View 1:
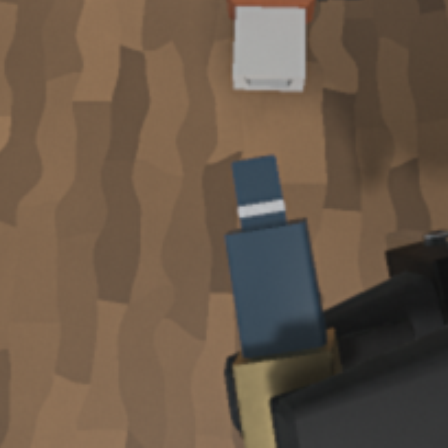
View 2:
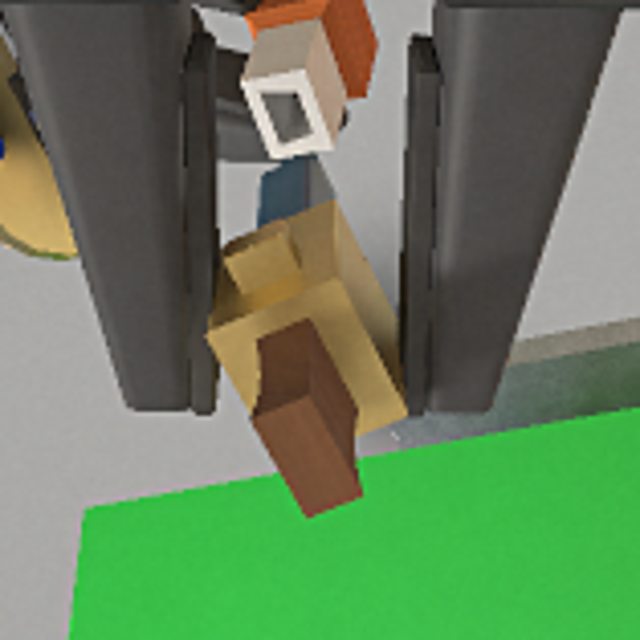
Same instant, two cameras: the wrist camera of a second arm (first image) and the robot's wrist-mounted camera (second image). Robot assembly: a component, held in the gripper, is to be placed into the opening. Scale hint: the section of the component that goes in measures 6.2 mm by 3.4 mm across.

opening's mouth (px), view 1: (268, 83)
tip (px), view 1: (254, 157)
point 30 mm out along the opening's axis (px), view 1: (262, 326)
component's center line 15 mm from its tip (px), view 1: (273, 274)
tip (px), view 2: (310, 178)
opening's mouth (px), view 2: (287, 115)
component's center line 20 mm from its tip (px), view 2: (309, 267)
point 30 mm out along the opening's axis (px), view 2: (228, 311)
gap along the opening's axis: 9 mm
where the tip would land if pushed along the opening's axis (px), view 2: (325, 122)
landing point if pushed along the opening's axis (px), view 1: (257, 90)
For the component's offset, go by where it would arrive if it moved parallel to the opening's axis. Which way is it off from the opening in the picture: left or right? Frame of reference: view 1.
Left
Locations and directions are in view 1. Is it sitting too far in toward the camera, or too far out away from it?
Too far out away from it
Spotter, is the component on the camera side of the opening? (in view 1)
No
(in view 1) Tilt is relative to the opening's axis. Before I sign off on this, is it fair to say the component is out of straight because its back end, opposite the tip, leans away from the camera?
Yes
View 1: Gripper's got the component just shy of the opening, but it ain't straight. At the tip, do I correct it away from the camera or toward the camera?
Away
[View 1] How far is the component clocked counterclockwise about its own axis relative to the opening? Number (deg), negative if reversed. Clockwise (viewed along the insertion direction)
8
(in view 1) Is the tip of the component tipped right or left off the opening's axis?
left
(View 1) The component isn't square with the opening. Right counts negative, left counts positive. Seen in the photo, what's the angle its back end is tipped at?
-12°
